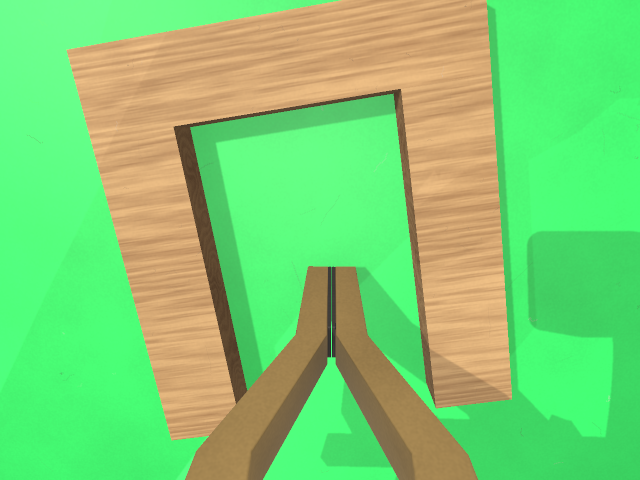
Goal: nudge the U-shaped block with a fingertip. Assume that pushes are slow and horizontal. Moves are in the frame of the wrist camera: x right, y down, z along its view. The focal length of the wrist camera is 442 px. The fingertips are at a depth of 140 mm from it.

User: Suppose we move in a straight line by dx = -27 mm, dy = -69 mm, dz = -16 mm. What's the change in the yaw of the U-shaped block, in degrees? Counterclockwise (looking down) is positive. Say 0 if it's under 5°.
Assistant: 0

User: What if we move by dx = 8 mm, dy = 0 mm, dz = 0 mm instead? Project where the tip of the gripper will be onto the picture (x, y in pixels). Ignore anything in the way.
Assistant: (355, 281)

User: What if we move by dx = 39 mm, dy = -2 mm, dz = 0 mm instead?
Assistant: (452, 276)

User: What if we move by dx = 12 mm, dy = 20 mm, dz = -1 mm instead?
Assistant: (371, 345)

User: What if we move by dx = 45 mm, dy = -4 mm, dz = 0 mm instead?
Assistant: (474, 269)

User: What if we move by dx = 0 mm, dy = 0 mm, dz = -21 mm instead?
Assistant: (333, 288)

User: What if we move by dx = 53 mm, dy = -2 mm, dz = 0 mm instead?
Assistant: (499, 273)
